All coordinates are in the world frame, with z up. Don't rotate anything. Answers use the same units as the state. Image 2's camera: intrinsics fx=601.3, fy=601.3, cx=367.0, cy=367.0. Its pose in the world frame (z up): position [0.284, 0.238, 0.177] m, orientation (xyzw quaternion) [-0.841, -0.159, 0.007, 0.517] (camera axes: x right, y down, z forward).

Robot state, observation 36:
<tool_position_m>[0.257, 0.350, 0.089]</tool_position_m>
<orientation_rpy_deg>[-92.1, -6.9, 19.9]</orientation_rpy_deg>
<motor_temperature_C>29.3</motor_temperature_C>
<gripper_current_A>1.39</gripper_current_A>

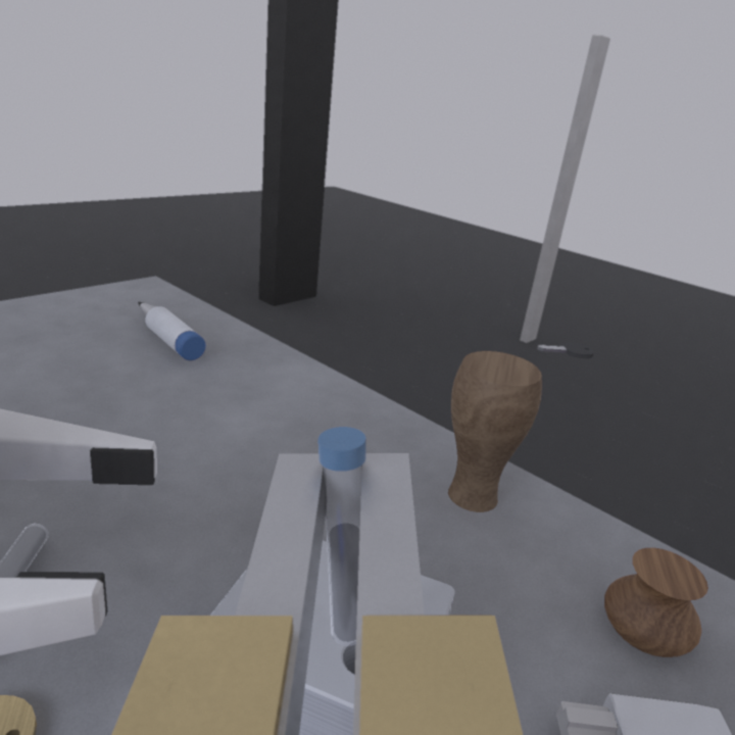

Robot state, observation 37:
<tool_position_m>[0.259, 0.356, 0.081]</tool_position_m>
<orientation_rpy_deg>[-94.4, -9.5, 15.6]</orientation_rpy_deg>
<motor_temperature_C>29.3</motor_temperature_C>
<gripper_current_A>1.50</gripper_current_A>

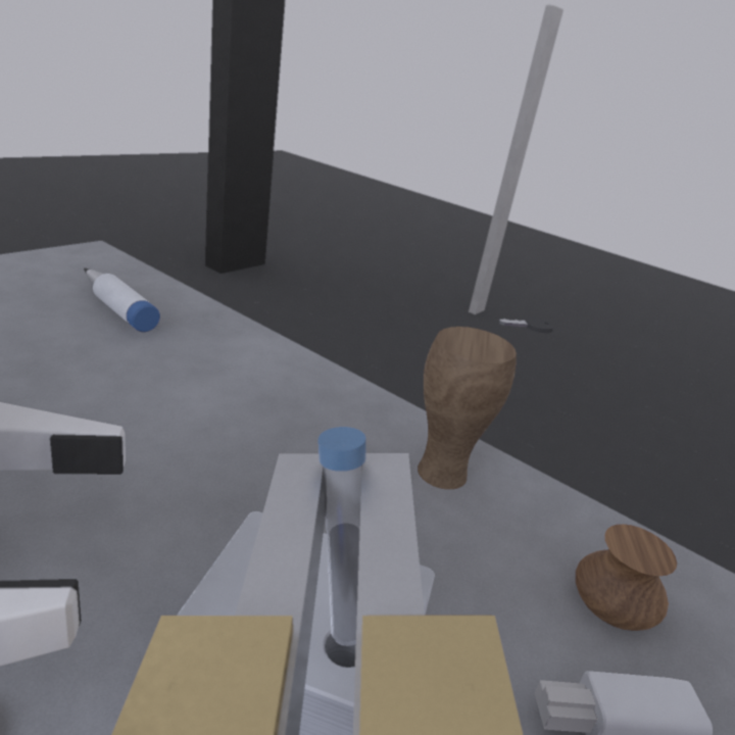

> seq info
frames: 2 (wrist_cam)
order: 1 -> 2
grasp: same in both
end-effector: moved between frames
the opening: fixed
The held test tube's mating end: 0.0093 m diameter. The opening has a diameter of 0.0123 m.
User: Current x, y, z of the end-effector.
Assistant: [0.259, 0.356, 0.081]

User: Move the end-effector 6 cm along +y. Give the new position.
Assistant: [0.259, 0.416, 0.081]

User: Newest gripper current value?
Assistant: 1.50 A

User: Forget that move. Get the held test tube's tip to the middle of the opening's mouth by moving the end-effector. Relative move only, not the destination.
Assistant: [0.000, 0.000, -0.005]
